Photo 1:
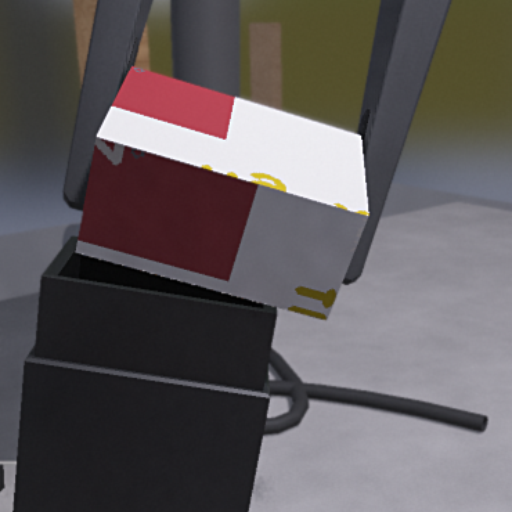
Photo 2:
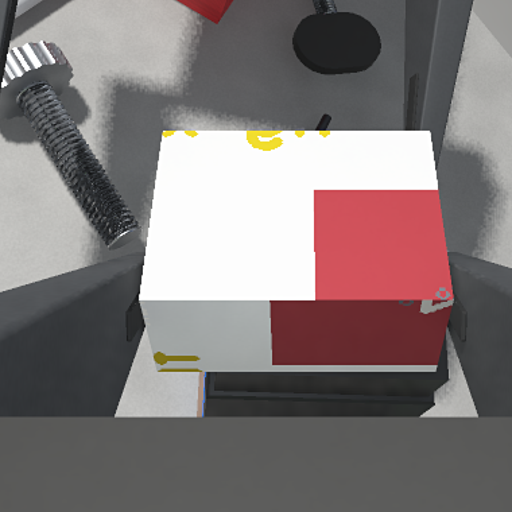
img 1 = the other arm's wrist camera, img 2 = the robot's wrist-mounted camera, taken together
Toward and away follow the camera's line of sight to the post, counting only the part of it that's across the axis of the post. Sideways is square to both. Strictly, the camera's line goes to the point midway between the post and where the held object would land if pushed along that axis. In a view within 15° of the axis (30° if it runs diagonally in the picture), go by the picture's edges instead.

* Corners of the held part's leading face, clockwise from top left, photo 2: (176, 211), (416, 211), (435, 373), (157, 373)
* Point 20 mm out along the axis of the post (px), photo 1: (181, 170)
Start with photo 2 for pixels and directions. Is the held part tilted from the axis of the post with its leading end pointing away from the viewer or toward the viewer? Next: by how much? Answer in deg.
12.1 degrees toward
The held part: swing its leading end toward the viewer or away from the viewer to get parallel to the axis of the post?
Away
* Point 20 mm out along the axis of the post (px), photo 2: (350, 258)
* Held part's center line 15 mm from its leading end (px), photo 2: (296, 236)
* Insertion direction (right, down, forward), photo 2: [-0.11, 0.43, 0.90]
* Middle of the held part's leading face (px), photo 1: (212, 241)
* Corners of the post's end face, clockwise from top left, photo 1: (71, 235), (272, 268), (277, 314), (40, 276)
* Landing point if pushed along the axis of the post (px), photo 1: (207, 277)
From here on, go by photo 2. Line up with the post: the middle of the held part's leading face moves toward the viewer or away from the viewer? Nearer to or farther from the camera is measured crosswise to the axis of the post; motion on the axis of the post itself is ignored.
Away
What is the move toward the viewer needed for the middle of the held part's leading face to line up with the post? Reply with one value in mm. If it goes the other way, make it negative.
-3.9
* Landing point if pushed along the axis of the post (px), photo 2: (292, 298)
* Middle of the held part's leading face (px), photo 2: (296, 286)
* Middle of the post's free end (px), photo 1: (167, 272)
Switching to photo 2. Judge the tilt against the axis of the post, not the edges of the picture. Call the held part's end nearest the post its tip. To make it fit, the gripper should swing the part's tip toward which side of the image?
Left
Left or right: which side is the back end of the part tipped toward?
Left
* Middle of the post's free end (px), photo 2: (333, 294)
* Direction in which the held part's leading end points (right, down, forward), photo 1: [-0.29, 0.75, 0.59]
